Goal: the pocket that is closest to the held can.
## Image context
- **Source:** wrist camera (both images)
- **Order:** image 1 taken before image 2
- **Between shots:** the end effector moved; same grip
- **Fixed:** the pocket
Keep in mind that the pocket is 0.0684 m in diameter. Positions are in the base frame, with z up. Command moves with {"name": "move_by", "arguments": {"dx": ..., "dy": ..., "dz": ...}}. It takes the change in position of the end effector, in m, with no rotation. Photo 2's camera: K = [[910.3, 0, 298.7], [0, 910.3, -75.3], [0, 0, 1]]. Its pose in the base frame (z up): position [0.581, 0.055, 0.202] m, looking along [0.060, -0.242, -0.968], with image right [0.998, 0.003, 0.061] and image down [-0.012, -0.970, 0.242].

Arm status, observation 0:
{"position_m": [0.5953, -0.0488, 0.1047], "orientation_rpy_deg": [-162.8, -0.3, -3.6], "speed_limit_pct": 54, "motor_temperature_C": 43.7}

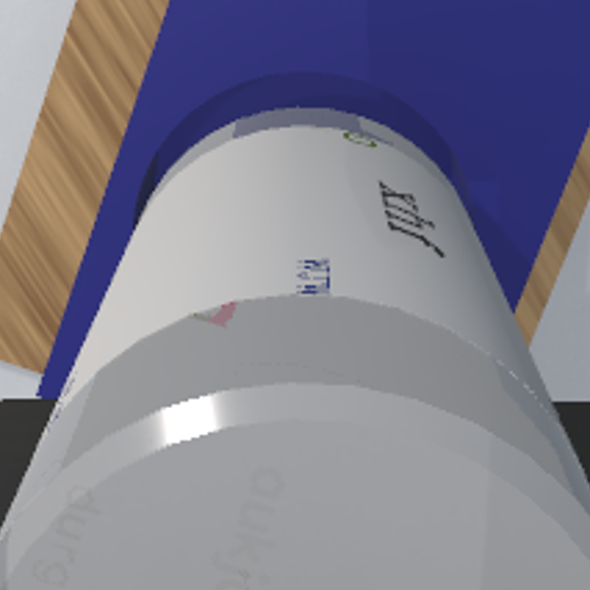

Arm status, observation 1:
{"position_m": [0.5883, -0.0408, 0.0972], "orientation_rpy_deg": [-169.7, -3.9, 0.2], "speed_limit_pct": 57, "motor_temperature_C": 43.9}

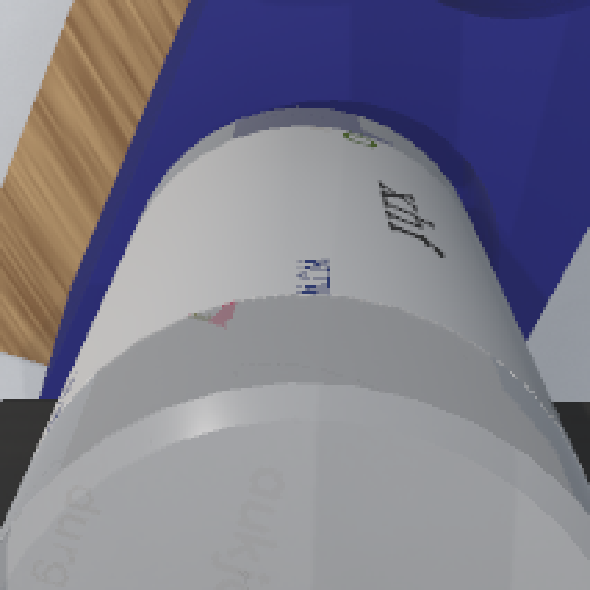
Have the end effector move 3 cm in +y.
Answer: {"name": "move_by", "arguments": {"dx": 0.0000, "dy": 0.0300, "dz": 0.0000}}
